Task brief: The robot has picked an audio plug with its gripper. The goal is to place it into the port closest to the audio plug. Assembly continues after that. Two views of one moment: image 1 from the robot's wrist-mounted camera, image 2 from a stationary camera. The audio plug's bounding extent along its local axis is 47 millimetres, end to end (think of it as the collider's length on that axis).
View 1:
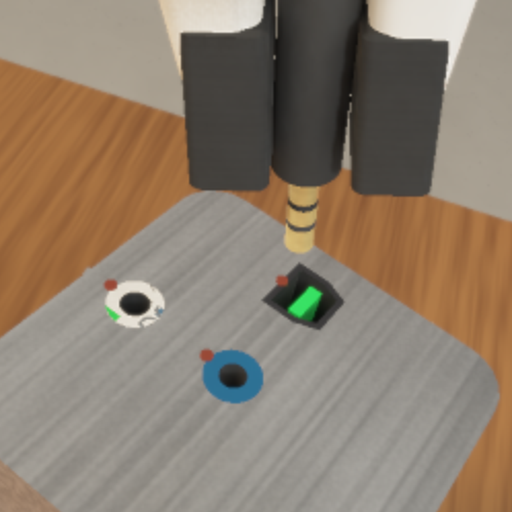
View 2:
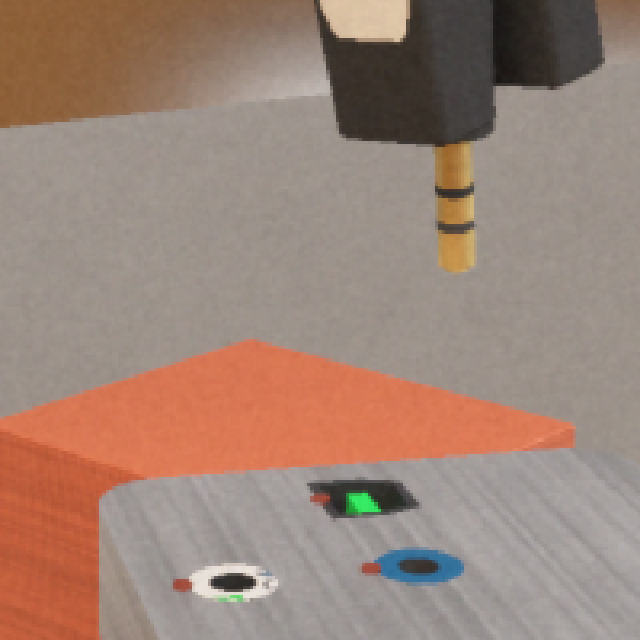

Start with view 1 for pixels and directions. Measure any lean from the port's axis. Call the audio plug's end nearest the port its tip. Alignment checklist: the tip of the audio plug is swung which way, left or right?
right

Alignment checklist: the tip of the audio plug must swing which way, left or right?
left

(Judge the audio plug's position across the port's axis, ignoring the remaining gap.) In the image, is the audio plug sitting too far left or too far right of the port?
Right

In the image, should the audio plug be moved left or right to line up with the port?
Left

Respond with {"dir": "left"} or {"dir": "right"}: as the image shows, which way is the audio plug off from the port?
{"dir": "right"}

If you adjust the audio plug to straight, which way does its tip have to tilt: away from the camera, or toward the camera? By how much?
Toward the camera, 4 degrees
